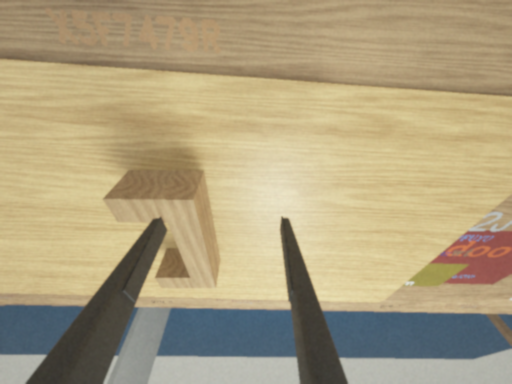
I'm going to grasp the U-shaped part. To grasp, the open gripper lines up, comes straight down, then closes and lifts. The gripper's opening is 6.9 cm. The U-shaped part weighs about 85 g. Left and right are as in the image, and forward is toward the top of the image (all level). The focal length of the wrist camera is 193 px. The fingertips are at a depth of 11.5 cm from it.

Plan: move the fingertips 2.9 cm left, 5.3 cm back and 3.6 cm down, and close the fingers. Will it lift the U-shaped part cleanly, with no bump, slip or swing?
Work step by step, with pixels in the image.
Open fingertips: (164, 232) and (240, 231)
Their height above the table: 1.1 cm
Way in: clear.
The fingers overlap it by 2.2 cm from their tips.
Width at the pads: 2.1 cm
Once gripped, the pads press on it head-on.
Weight: about 85 g
Center of mass: (187, 238), 1.0 cm horizontally from the middle of where it's gripped
The pads can hold that.
Answer: Yes.

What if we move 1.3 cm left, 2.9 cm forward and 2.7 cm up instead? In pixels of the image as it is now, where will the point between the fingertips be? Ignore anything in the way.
(172, 226)
